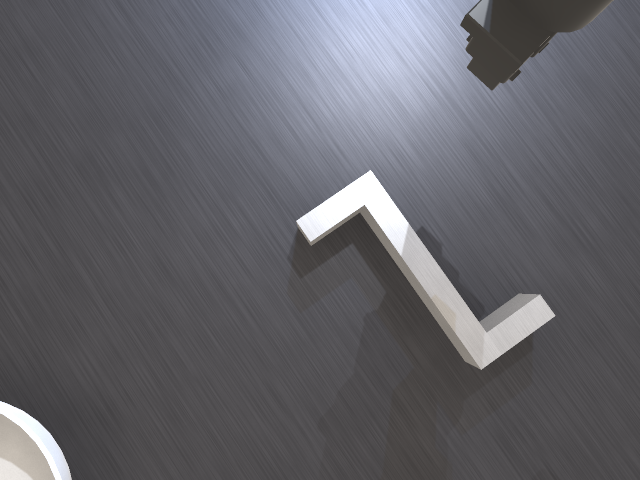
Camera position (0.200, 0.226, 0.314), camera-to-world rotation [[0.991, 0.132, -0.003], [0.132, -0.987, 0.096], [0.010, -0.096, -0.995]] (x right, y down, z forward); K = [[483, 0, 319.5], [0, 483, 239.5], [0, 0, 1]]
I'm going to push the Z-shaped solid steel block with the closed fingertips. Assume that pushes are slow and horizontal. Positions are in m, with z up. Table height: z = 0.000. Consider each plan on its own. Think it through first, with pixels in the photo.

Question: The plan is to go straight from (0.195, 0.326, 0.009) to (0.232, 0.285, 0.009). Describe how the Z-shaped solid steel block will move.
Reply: Center of mass: (419, 268)
Path: (327, 132) to (376, 201)
Looking along the push, its line passes 0.004 m left of the center of mass.
That leaves almost no lever to turn it.
Answer: It slides along with almost no turn.

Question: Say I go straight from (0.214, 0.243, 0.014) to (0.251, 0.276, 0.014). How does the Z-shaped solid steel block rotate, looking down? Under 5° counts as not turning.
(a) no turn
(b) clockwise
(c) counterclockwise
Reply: Center of mass: (419, 268)
Path: (341, 263) to (406, 218)
Looking along the push, its line passes 0.030 m left of the center of mass.
Pushing on the left turns it clockwise.
Answer: b

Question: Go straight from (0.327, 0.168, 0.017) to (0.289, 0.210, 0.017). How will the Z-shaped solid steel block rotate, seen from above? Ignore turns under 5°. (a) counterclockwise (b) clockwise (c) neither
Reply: Center of mass: (419, 268)
Path: (513, 411) to (457, 332)
Looking along the push, its line passes 0.004 m left of the center of mass.
That leaves almost no lever to turn it.
Answer: c

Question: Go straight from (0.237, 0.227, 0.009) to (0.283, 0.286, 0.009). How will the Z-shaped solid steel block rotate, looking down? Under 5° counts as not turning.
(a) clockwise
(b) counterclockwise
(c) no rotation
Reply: Center of mass: (419, 268)
Path: (373, 293) to (456, 211)
Looking along the push, its line passes 0.009 m left of the center of mass.
Pushing on the left turns it clockwise.
Answer: a
